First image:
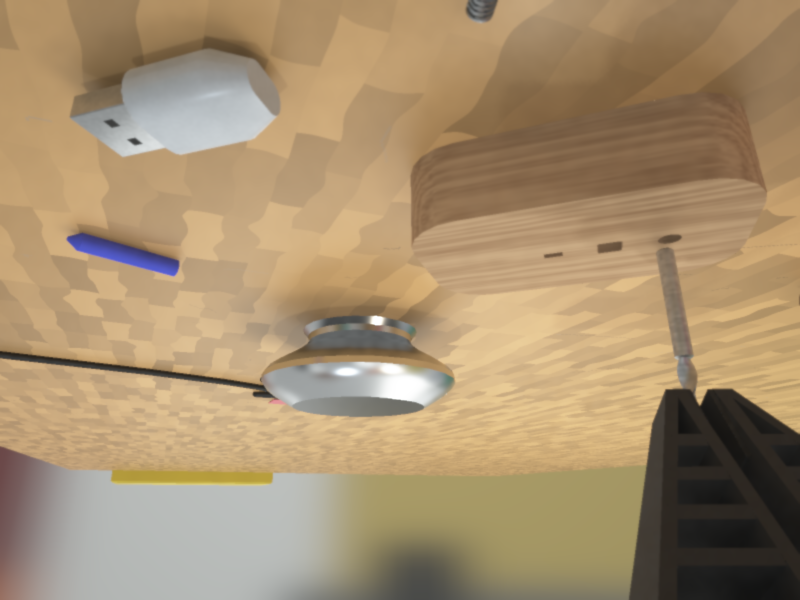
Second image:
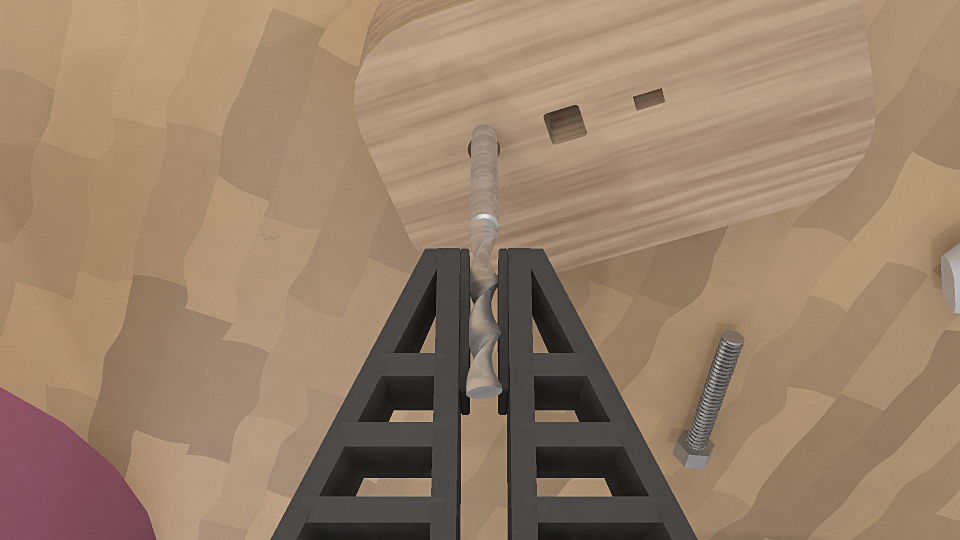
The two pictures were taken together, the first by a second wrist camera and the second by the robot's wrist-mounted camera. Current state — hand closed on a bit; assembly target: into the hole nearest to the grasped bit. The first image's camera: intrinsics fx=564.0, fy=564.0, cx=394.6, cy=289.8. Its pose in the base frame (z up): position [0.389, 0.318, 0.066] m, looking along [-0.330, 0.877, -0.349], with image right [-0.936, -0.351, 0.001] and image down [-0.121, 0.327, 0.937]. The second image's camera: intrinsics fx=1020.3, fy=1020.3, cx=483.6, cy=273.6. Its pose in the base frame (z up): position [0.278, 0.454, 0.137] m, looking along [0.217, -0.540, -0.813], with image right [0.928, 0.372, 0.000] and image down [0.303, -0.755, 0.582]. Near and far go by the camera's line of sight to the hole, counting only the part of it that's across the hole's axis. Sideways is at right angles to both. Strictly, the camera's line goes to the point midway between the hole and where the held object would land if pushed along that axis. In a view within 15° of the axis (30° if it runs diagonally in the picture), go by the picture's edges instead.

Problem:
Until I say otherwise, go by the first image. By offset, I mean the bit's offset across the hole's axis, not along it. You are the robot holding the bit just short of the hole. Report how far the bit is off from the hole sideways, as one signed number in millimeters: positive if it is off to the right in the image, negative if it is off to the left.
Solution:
-1 mm
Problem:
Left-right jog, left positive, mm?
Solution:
-1 mm
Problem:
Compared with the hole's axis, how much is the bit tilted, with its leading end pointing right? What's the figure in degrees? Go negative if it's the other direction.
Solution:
0
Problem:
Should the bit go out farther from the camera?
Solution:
No
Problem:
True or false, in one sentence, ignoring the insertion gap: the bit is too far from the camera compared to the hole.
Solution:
True, it is too far from the camera.
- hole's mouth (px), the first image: (669, 239)
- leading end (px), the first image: (664, 250)
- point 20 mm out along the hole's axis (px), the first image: (688, 336)
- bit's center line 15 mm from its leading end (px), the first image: (677, 321)
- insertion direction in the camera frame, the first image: [0.00, -0.94, 0.35]
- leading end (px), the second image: (484, 134)
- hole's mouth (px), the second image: (483, 149)
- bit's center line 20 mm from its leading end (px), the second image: (484, 217)
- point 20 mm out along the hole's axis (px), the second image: (483, 232)
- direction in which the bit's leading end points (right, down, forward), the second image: [0.00, -0.58, 0.81]
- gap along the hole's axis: 1 mm
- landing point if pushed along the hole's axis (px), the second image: (484, 130)
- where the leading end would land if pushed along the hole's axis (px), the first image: (663, 245)
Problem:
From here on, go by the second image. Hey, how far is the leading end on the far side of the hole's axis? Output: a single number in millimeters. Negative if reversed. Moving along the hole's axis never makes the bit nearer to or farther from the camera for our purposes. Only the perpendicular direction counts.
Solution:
-3
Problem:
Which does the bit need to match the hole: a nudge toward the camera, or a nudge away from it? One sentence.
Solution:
It needs a nudge away from the camera.
